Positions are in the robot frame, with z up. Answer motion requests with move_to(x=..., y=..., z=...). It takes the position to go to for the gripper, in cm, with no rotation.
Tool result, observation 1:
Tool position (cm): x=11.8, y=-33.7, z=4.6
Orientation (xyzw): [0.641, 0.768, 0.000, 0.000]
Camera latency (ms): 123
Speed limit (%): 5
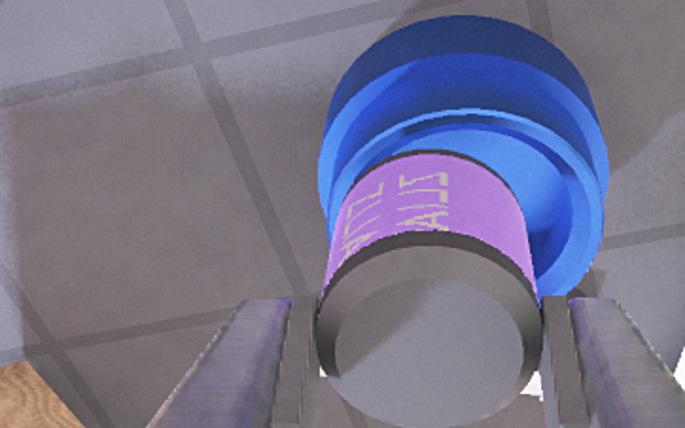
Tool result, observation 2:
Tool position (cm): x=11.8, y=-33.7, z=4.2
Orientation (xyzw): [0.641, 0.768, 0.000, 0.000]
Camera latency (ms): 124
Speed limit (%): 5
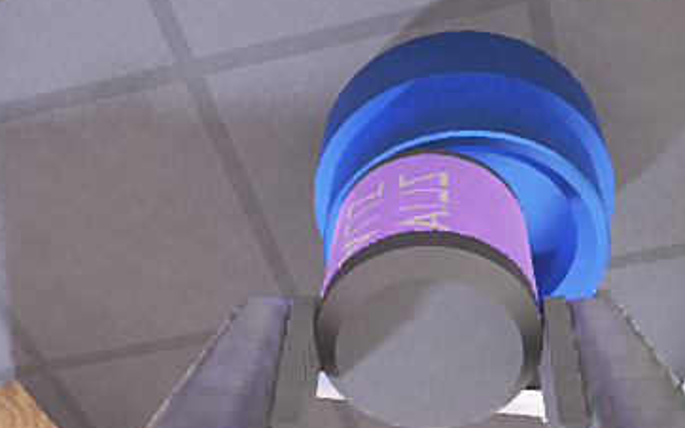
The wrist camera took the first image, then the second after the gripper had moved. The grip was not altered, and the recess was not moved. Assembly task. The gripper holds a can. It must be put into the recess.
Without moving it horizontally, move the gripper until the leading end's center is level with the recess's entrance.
move_to(x=11.8, y=-33.7, z=4.1)
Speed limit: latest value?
5%
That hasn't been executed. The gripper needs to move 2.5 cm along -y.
move_to(x=11.8, y=-36.2, z=4.2)
